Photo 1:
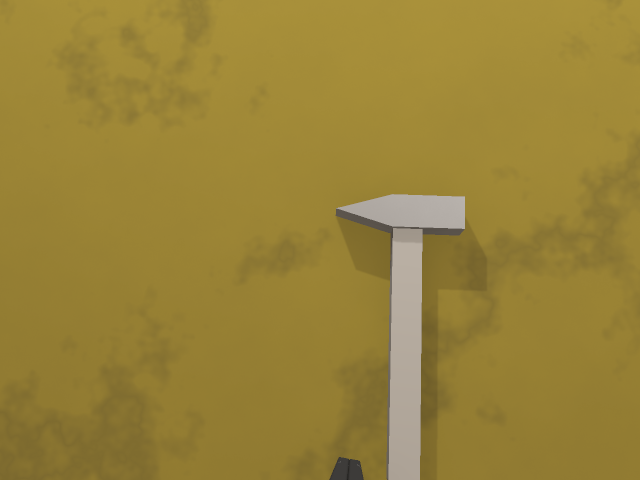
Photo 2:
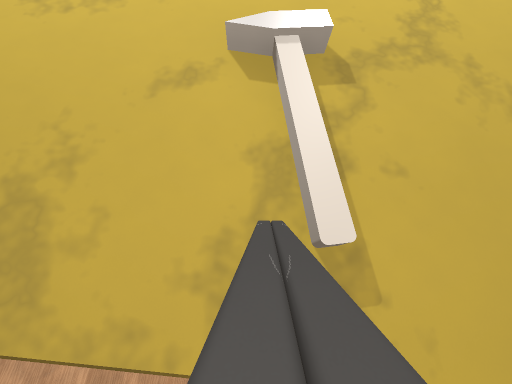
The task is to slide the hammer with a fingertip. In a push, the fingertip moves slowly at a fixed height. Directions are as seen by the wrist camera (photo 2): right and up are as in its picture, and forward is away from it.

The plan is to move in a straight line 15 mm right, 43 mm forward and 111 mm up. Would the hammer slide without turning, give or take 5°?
No.

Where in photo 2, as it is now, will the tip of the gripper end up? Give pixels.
[285, 66]

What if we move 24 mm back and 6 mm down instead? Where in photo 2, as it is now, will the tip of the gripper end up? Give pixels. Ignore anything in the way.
[273, 256]

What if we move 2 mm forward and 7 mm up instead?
[269, 215]
